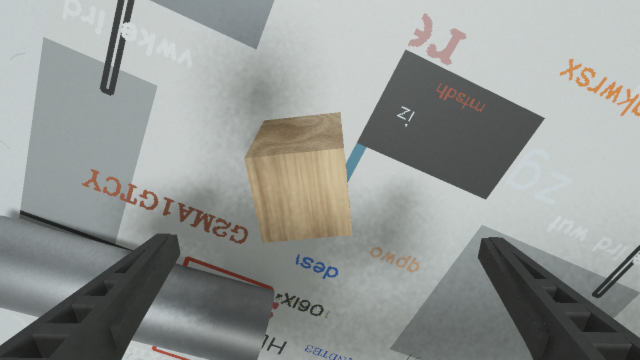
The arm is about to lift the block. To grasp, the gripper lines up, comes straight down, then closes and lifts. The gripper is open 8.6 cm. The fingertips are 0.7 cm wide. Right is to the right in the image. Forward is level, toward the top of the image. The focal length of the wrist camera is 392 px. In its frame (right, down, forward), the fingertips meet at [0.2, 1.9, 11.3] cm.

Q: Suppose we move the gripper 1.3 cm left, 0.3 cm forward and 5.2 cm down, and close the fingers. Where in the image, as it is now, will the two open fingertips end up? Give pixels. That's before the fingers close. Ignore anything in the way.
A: [190, 163] and [403, 164]

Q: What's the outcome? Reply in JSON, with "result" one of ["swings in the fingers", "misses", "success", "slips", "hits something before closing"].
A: {"result": "success"}

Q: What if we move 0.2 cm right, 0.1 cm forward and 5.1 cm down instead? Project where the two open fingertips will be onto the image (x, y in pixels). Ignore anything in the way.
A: [227, 169] and [440, 170]

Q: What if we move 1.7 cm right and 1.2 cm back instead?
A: [241, 276] and [529, 280]
